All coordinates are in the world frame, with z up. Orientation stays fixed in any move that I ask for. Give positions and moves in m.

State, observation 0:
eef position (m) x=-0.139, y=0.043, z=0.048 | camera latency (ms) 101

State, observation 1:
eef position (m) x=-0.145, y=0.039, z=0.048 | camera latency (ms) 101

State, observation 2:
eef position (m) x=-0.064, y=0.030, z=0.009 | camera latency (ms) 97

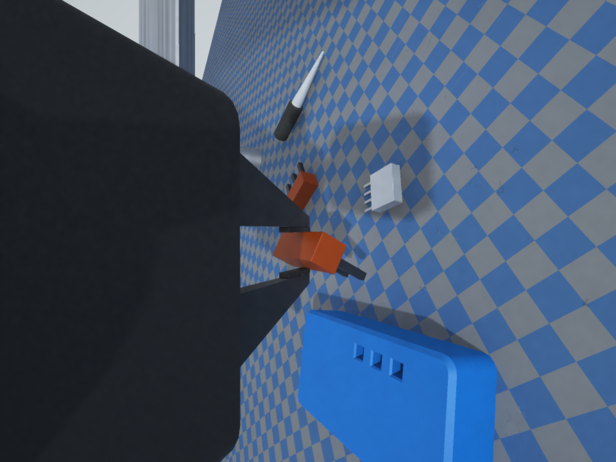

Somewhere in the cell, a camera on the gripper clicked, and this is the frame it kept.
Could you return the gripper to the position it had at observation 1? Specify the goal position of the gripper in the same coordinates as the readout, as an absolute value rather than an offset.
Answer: x=-0.145, y=0.039, z=0.048
